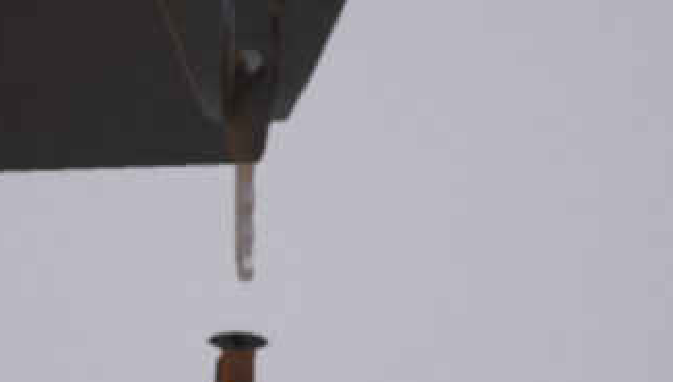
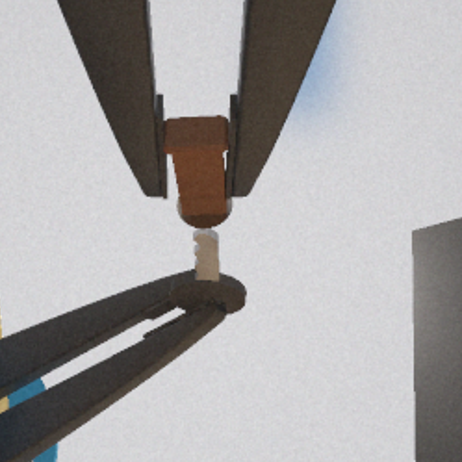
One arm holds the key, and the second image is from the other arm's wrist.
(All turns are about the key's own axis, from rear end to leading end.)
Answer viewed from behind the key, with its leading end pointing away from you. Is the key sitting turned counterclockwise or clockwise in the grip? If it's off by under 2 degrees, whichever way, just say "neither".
Counterclockwise
